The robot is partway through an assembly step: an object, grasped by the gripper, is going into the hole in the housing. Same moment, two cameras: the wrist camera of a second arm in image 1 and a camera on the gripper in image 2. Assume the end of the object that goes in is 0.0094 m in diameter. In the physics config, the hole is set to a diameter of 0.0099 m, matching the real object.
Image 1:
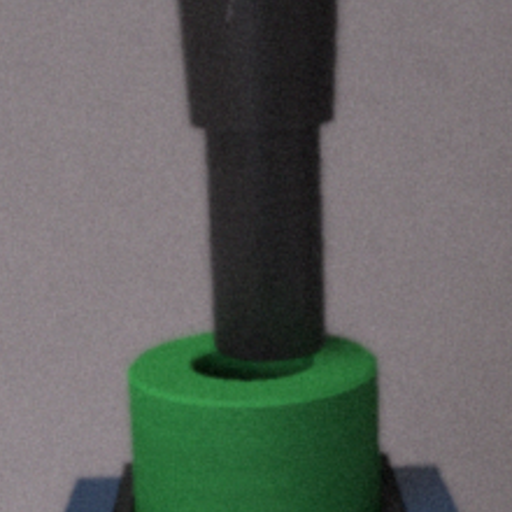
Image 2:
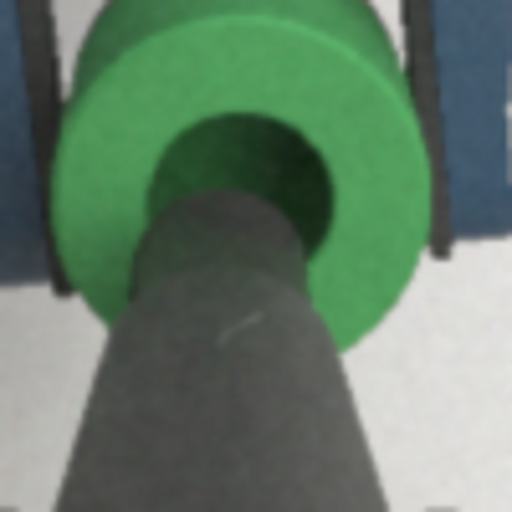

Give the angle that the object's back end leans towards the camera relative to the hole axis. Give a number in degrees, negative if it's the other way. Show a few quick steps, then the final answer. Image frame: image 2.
If it were straight, the object would be seen about 16° from end-on
It's seen about 16° from end-on
Its back end leans 16 - 16 = 0°
Answer: 0
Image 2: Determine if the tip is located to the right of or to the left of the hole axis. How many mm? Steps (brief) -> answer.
Tip at (219, 272), hole at (240, 203)
Gap along the axis ≈ 0.2 mm
Pushed straight in, it lands at (219, 271)
Its miss has a component of 22.6 px to the left
Scale that way ≈ 18.87 px/mm
Offset = 22.6 / 18.87 = 1.2 mm
Answer: left, 1.2 mm
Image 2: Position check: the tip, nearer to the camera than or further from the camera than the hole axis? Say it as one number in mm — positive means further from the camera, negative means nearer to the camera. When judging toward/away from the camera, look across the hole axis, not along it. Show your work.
Image 2: tip at (219, 272), hole at (240, 203)
Image 1: tip at (270, 345), hole at (252, 361)
Let g be the gap along the axis, d the offset away from image 2's camera, and s the offset to the right in image 2
s ≈ -1.2 mm
In image 2 it looks 3.6 mm out along the axis: 0.26 g + 0.97 d + 0.01 s = 3.6
In image 1 it looks 1.2 mm out along the axis: 0.95 g + 0.3 d + 0.03 s = 1.2
Solving: g = 0.1 mm, d = 3.7 mm
Answer: +3.7
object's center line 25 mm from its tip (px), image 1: (259, 42)
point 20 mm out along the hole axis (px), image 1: (242, 113)
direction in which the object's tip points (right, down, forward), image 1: [0.04, 0.98, 0.21]
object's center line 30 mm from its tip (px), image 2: (220, 465)
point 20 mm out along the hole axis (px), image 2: (244, 315)
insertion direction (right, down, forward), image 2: [0.03, -0.21, 0.98]
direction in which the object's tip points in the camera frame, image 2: [0.03, -0.21, 0.98]
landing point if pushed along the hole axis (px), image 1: (270, 347)
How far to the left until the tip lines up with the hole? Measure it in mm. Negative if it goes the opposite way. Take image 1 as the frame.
+1.5
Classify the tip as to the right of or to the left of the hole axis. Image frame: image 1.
right
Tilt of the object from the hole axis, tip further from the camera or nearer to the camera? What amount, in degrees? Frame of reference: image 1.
0°
